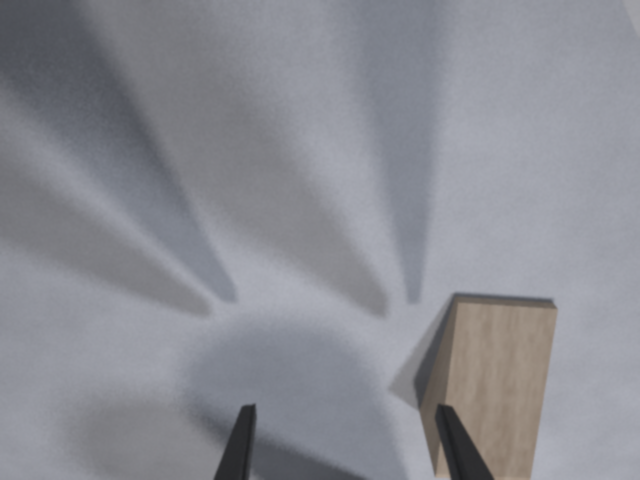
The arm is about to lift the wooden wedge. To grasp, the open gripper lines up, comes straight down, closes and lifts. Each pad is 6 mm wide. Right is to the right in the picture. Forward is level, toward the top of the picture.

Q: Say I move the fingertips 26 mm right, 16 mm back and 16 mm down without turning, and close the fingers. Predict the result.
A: A finger hits the wooden wedge on the way in.
